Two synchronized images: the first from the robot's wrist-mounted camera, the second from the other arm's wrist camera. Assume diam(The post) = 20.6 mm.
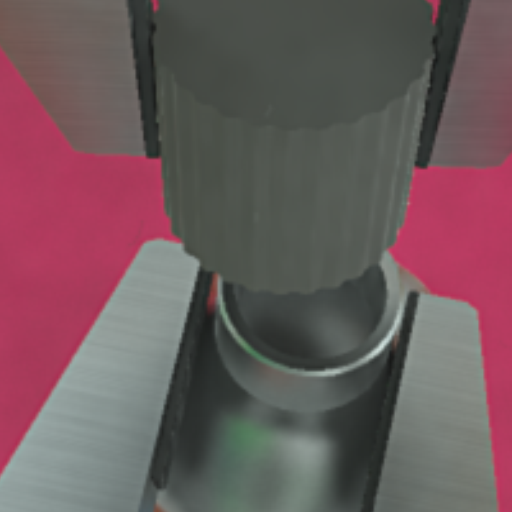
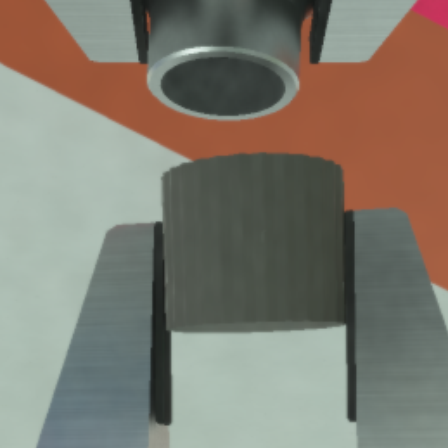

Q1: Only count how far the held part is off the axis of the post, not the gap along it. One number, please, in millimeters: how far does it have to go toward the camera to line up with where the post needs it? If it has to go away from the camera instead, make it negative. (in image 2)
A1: +3.1 mm
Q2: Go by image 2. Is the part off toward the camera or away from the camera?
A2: away from the camera
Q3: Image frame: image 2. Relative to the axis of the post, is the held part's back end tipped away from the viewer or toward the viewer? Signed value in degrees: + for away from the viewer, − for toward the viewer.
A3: 8
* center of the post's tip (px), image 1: (311, 289)
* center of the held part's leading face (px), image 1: (285, 196)
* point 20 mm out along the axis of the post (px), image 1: (332, 176)
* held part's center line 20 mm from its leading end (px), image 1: (293, 30)
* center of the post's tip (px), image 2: (222, 88)
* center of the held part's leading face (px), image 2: (251, 176)
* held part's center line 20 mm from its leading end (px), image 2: (255, 321)
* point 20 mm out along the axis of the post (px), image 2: (216, 233)
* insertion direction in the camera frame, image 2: [0.04, -1.00, 0.08]
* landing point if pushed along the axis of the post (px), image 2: (255, 100)
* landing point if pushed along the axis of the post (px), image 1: (277, 256)
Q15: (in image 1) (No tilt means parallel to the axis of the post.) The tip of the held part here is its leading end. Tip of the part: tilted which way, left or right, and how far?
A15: 4° to the right
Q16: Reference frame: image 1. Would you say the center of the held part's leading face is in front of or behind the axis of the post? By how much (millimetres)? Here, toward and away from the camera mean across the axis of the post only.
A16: behind, 3.4 mm
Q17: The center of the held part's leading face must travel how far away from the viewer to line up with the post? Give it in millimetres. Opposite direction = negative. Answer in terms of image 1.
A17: -3.4
